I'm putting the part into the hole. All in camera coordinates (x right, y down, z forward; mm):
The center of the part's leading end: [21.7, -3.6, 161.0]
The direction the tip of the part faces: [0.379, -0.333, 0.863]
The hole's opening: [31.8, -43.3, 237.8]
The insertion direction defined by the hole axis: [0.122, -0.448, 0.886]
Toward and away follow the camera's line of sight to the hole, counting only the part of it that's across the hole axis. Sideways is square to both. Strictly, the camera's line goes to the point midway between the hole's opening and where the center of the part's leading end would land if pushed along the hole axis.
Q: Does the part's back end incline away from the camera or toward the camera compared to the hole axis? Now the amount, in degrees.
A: Toward, 6°

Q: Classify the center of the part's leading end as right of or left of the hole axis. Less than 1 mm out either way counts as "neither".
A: neither

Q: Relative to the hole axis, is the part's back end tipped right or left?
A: Left

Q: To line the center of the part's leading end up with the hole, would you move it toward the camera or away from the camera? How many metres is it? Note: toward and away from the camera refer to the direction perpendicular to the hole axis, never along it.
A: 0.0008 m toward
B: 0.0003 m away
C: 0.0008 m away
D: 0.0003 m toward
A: A
